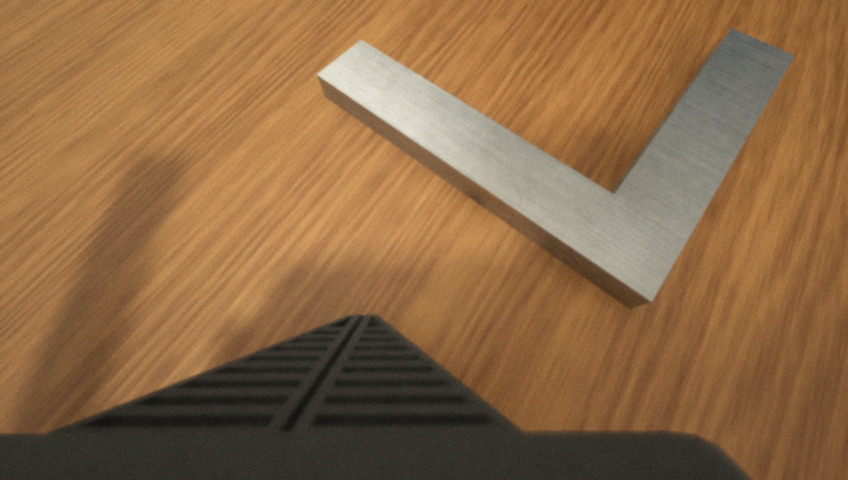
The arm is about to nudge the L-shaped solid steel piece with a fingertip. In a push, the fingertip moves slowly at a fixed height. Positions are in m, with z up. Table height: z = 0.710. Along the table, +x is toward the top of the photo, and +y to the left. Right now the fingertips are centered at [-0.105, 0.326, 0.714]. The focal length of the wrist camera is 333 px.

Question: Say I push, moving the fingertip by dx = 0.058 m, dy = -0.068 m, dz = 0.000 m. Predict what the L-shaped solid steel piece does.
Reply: It slides along with almost no turn.
